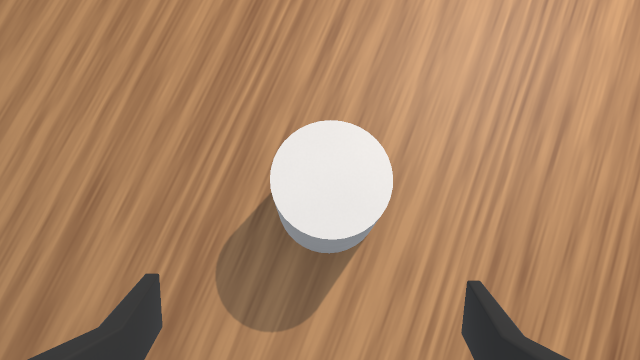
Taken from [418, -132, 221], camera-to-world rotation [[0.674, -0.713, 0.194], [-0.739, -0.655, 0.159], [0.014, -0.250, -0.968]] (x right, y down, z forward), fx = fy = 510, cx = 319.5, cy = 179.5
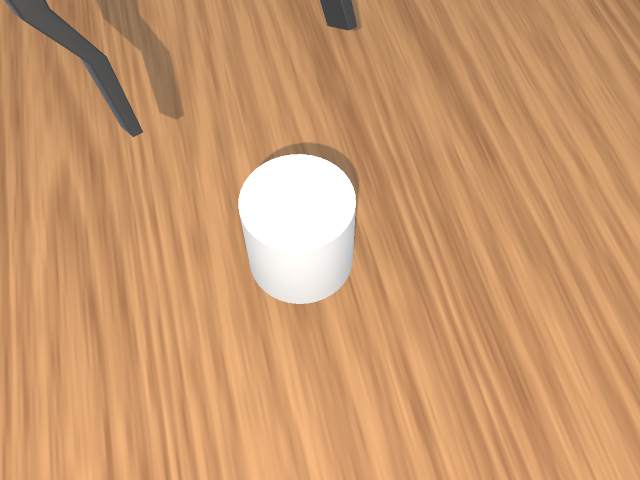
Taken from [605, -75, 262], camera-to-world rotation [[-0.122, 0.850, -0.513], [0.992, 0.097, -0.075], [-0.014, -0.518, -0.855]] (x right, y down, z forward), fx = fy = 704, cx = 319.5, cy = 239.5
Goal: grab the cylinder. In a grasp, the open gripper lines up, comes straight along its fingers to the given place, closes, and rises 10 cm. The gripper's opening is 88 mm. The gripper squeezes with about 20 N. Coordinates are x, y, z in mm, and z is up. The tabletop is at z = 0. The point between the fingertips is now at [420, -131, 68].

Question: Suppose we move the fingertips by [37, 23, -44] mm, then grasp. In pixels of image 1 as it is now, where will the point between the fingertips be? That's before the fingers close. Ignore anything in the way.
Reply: [332, 194]

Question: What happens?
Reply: It's held firmly, and lifts cleanly.
